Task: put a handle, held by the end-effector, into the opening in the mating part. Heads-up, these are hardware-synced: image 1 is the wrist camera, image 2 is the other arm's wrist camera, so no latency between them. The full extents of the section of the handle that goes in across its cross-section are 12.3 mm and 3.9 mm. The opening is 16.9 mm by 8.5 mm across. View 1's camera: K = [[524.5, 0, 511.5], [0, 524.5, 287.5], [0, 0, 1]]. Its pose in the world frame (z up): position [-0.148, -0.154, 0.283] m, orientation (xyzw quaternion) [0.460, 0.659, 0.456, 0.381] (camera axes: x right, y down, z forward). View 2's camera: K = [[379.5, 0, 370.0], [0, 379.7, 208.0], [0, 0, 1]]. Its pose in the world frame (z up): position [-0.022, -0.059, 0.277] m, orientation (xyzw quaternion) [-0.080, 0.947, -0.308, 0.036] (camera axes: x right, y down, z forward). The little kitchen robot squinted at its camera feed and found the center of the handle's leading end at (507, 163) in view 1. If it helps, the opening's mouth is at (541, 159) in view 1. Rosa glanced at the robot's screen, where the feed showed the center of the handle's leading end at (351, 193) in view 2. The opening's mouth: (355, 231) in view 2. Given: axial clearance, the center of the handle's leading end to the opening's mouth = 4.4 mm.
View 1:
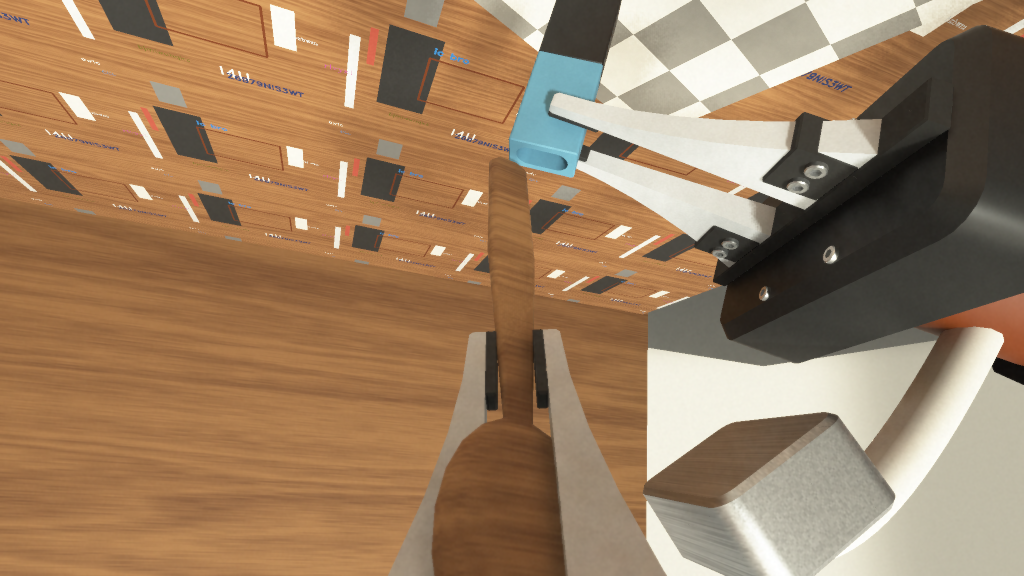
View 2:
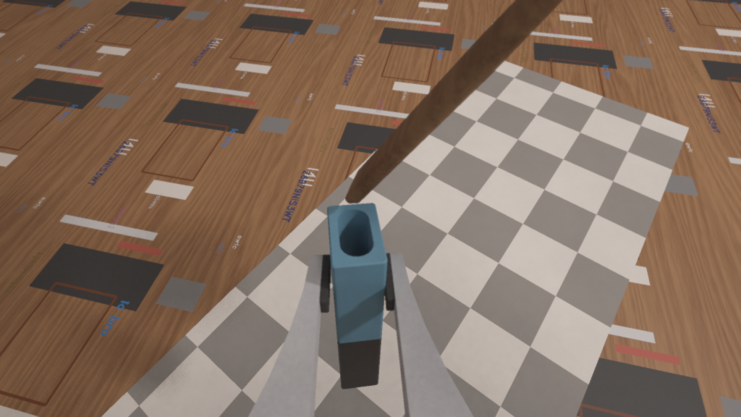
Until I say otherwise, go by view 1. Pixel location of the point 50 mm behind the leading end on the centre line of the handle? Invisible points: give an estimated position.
(511, 260)
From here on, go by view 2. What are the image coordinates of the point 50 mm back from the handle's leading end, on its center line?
(490, 50)
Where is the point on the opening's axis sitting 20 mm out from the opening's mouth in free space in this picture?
(354, 168)
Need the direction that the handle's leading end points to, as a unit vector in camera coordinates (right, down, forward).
[-0.52, 0.48, 0.71]
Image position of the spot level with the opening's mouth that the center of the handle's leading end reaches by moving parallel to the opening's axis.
(352, 205)
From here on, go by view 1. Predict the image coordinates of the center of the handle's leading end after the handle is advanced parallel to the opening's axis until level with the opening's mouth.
(511, 151)
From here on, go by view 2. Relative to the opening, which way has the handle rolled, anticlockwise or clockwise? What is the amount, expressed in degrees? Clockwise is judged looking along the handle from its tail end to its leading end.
Clockwise, 21°
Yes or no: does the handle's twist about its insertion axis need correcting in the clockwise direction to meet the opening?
No
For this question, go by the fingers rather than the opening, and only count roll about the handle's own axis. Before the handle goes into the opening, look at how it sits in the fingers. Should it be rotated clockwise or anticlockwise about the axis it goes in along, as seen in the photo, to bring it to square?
It should be rotated anticlockwise.
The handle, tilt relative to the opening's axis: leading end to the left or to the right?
Left
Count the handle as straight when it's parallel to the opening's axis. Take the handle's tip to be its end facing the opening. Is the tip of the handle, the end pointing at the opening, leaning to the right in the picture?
No
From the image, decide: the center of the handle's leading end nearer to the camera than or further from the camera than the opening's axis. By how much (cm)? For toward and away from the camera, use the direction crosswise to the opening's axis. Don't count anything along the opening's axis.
Further, 1.0 cm
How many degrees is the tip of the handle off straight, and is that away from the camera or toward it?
15°, away from the camera
